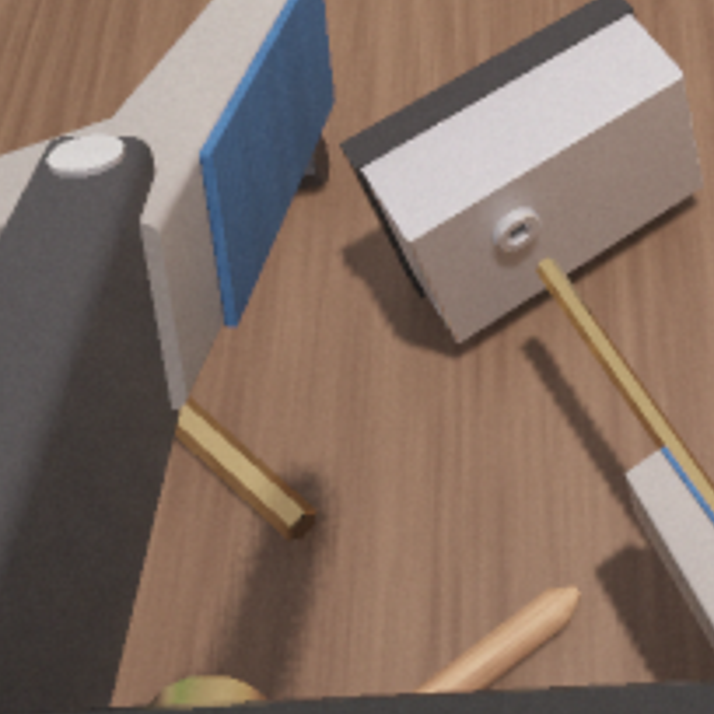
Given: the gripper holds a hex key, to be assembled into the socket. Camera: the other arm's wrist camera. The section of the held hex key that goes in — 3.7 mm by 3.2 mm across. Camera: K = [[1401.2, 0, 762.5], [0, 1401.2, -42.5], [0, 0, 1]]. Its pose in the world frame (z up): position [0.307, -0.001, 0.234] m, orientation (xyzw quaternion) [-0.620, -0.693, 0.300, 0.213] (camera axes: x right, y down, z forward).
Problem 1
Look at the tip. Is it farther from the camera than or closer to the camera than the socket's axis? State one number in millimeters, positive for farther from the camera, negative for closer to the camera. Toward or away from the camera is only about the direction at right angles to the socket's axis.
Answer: -2.6
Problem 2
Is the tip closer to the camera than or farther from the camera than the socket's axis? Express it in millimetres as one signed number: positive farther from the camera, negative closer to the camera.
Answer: -2.6
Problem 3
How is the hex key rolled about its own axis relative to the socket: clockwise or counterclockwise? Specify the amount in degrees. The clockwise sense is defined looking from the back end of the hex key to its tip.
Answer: Can't tell exactly from this view: somewhere between 30.0 deg clockwise and 38.0 deg counterclockwise. A closer look or another angle would help.
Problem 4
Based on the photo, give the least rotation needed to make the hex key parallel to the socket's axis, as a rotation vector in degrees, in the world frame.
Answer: [-1, 1, 1]
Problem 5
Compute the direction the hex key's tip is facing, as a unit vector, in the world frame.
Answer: [-0.73, -0.68, -0.03]
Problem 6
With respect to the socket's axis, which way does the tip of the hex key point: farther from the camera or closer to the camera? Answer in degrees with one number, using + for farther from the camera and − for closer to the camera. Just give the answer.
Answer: +1.9
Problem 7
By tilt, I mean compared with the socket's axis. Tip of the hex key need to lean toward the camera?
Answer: Yes
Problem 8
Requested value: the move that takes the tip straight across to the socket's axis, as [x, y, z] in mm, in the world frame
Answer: [0.0, 0.0, -2.6]
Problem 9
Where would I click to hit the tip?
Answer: [544, 264]
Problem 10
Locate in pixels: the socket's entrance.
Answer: [519, 234]
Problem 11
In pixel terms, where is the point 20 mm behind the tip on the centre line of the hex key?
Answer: [605, 351]
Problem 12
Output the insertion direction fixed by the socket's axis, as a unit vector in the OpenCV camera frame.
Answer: [-0.58, -0.56, 0.59]
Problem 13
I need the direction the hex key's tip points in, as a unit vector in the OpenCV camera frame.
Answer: [-0.57, -0.54, 0.61]
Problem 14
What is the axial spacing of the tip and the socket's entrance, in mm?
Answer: 9.6
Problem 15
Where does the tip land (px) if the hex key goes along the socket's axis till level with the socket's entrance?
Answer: [516, 225]
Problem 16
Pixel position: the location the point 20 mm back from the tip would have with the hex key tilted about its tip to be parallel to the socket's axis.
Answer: [607, 352]
